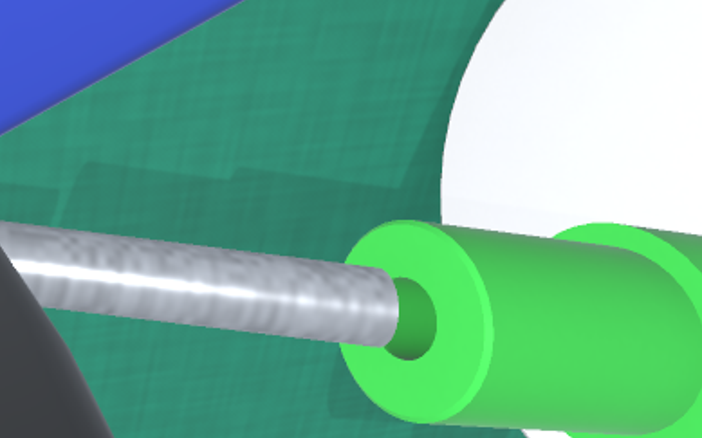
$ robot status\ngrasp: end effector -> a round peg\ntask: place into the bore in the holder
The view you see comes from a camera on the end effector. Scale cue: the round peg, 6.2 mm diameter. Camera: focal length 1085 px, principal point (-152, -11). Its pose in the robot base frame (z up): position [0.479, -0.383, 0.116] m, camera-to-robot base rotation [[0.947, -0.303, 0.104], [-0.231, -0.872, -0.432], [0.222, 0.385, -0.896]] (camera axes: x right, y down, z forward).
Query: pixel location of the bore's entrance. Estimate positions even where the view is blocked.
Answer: (403, 318)
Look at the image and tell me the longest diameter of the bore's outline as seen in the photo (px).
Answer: 84 px
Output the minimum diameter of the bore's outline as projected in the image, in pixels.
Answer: 63 px
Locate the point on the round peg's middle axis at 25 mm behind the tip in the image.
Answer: (71, 269)
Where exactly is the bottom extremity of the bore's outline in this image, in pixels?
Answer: (404, 360)
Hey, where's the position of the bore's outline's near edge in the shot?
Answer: (436, 321)
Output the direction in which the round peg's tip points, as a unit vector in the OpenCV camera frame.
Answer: [0.99, 0.13, 0.05]
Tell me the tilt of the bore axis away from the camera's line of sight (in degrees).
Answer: 44°
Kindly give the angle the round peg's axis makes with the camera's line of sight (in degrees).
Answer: 60°
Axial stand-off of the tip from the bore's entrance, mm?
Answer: 2.4 mm
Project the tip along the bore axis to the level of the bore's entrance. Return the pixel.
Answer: (400, 309)
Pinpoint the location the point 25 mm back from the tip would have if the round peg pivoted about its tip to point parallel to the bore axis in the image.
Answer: (107, 280)
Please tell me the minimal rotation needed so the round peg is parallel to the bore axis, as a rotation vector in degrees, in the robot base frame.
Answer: [6, 11, -7]
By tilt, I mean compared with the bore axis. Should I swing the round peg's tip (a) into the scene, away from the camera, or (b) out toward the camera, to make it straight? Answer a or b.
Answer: a
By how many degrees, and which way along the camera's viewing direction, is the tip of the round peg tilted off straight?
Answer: 15° toward the camera
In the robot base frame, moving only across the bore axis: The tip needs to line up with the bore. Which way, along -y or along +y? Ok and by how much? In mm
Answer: -y, 0.3 mm
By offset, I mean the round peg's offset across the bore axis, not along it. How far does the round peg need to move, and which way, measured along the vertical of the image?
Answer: 0.7 mm toward the bottom
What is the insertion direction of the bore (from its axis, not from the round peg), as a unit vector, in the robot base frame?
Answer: [0.87, -0.49, 0.00]
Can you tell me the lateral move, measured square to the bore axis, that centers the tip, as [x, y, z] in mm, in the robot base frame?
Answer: [-0.2, -0.3, 0.6]
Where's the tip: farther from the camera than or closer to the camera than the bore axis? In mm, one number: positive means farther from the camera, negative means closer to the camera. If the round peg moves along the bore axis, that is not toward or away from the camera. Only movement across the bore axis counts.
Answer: 0.3
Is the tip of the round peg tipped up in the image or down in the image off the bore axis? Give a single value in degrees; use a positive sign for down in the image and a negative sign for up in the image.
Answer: 1
